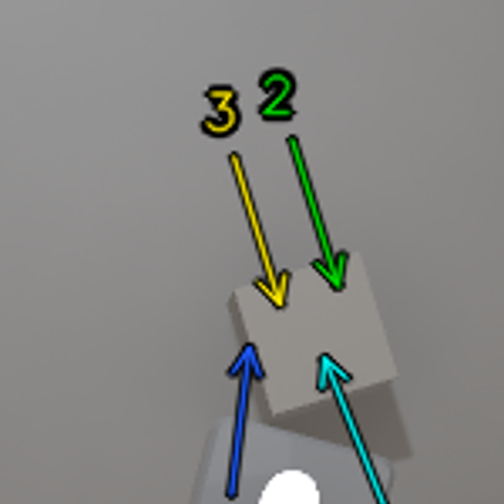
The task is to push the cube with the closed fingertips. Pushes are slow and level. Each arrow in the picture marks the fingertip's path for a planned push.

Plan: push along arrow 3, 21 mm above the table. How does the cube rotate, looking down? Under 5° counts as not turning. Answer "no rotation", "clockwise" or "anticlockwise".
anticlockwise
